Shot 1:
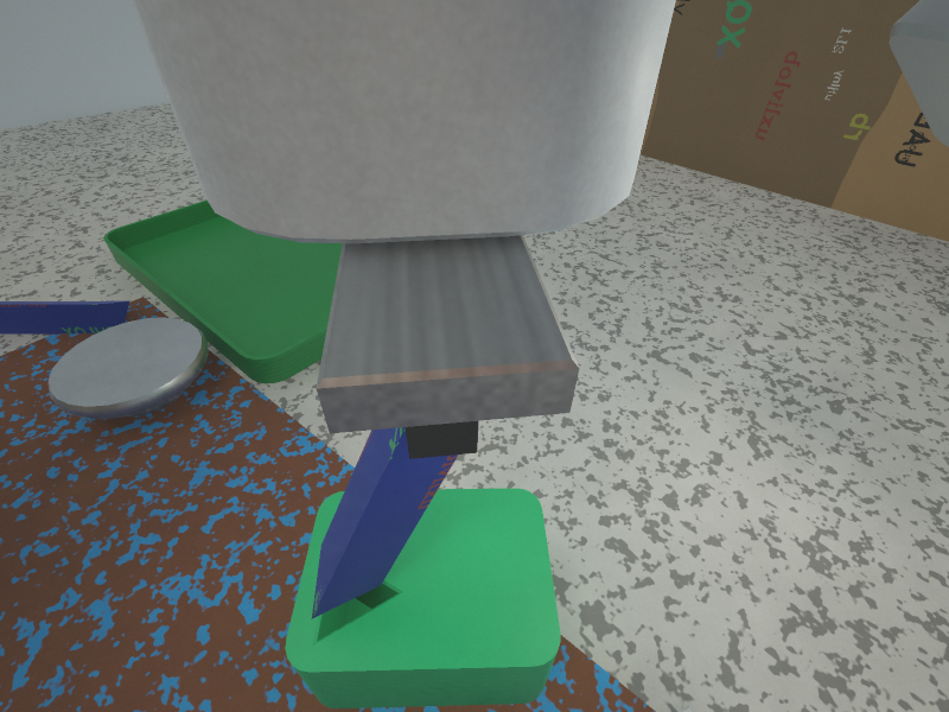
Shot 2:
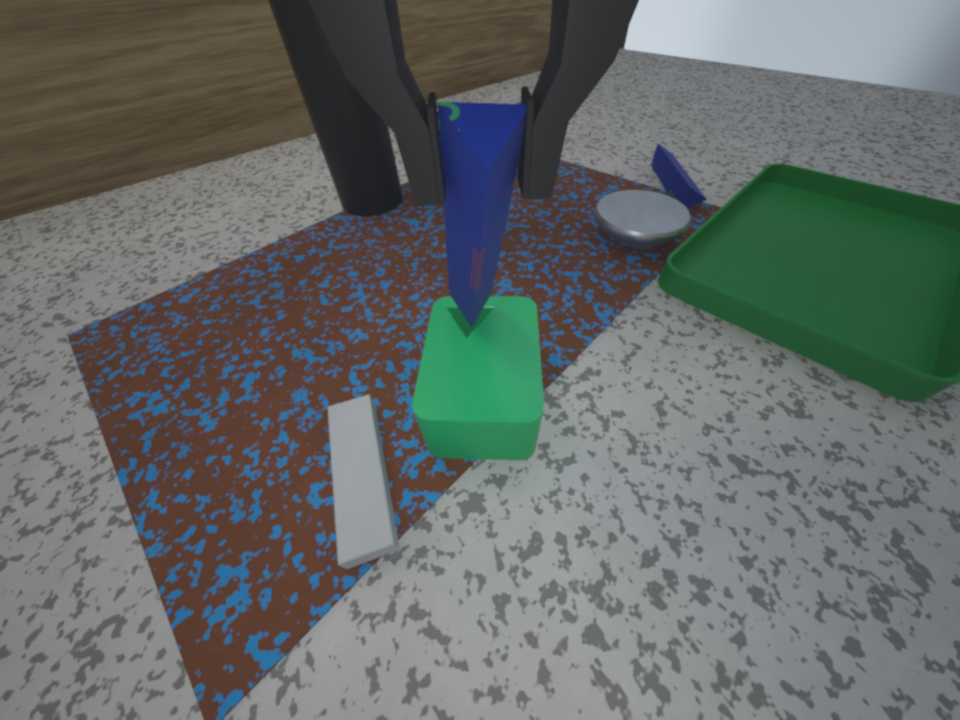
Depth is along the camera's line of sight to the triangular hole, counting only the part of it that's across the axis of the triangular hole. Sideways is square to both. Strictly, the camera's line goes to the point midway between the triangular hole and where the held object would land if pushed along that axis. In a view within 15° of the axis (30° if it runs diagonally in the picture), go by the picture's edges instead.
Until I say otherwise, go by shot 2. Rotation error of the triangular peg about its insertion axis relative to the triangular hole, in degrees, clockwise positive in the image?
-6
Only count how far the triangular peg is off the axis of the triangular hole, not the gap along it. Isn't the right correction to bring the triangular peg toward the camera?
Yes
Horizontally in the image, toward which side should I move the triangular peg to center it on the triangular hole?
The left.
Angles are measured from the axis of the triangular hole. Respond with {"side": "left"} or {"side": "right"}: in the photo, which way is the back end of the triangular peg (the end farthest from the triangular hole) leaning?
{"side": "right"}
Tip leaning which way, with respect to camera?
Away from the camera.
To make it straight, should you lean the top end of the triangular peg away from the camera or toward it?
away
